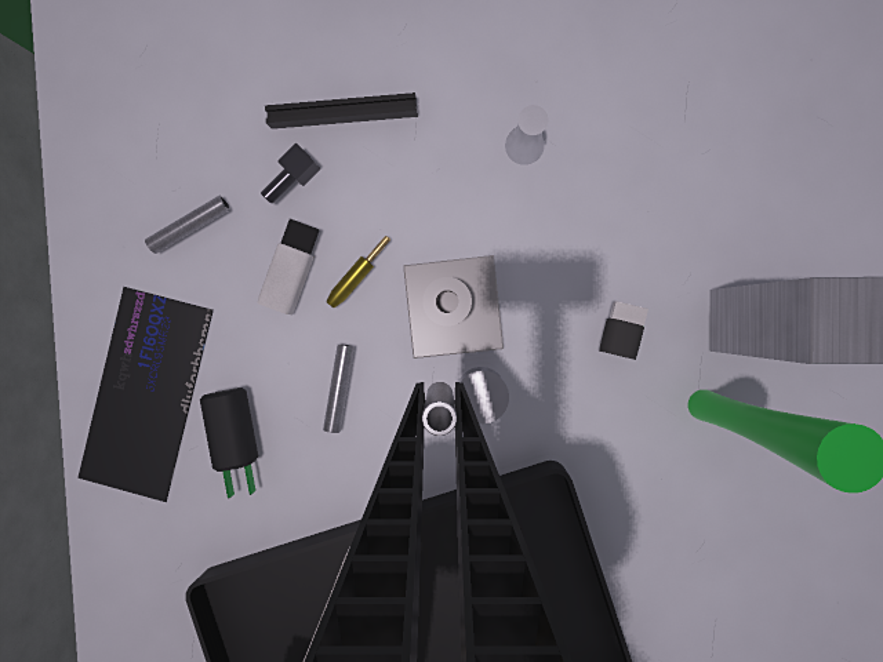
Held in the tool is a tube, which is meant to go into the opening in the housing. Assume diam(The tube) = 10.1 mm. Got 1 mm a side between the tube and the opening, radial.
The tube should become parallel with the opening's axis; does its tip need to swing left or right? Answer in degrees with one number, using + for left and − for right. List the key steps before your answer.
Tip at (439, 395)
50 mm back along its center line: (439, 418)
If it were straight, that would be at (431, 418)
The difference has a component of 7.6 px right
At about 3.48 px/mm, that's 7.6 / 3.48 = 2.2 mm
Its tail end leans asin(2.2 / 50) = 3° that way, so its tip points left
So: -3
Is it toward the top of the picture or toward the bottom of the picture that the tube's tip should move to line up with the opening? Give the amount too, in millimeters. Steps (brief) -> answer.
Tip at (439, 395), opening at (447, 301)
Gap along the axis ≈ 84.0 mm
Pushed straight in, it lands at (447, 373)
Its miss has a component of 71.9 px toward the bottom of the picture
Scale that way ≈ 1.9 px/mm
Offset = 71.9 / 1.9 = 37.8 mm
So: 37.8 mm up
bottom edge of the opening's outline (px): (447, 313)
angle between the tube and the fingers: 30°
